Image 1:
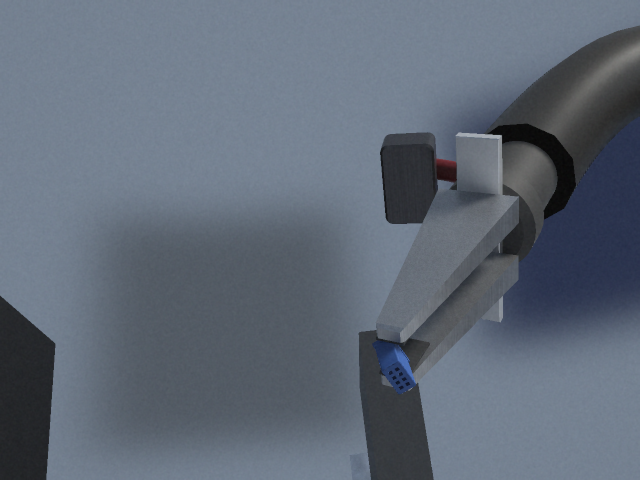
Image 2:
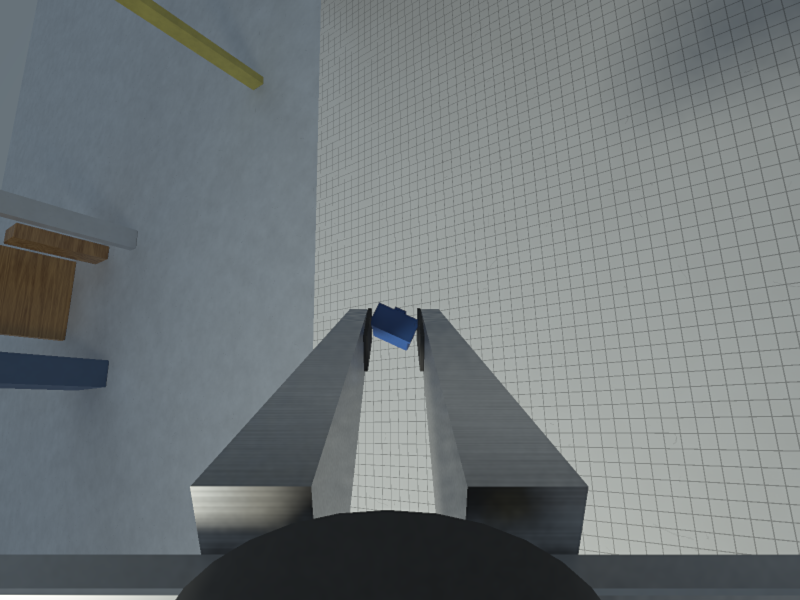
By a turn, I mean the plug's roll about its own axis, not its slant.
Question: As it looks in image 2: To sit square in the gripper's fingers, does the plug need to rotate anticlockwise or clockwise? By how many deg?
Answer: 25° anticlockwise
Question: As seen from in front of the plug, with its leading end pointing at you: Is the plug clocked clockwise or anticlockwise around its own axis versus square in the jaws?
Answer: anticlockwise
